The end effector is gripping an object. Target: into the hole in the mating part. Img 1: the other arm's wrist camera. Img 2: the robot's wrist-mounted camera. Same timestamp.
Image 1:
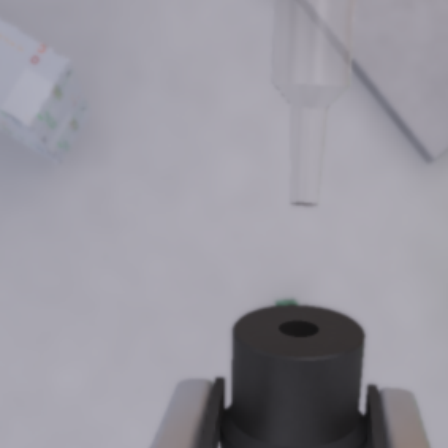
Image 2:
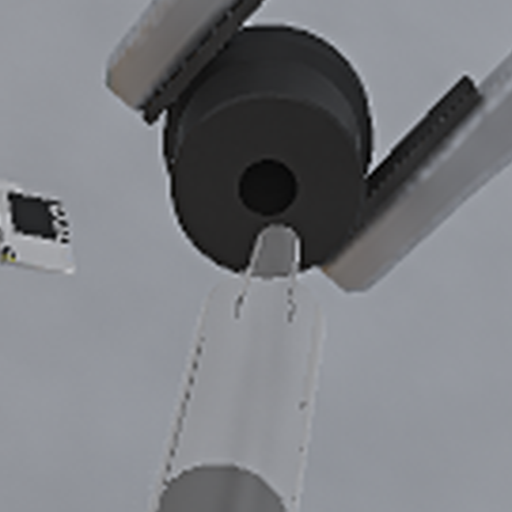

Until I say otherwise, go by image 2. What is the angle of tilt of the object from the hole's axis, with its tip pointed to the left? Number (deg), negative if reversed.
-5

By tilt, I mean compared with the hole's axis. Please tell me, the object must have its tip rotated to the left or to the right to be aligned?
To the left.

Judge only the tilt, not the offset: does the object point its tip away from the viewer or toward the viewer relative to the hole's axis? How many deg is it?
Toward, 6°

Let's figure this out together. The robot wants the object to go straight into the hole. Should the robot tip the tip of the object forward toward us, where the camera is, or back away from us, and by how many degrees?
Back away from us, 6 degrees.

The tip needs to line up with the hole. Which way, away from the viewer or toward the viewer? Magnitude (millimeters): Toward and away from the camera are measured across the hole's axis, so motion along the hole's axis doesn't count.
Away, 0.8 mm

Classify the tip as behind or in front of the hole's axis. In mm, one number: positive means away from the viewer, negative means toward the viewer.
-0.8
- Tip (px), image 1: [304, 204]
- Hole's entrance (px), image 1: [299, 328]
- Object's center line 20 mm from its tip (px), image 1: [311, 52]
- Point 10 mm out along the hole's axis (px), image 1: [302, 264]
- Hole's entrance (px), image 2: [268, 188]
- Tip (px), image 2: [278, 244]
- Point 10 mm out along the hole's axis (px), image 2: [268, 220]
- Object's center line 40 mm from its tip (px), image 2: [231, 474]
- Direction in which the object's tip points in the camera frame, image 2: [0.13, -0.48, 0.87]
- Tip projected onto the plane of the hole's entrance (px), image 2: [277, 180]
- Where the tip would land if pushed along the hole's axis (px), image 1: [297, 332]

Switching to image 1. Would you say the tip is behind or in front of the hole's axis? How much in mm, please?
In front, 1.2 mm

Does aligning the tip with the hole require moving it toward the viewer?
No
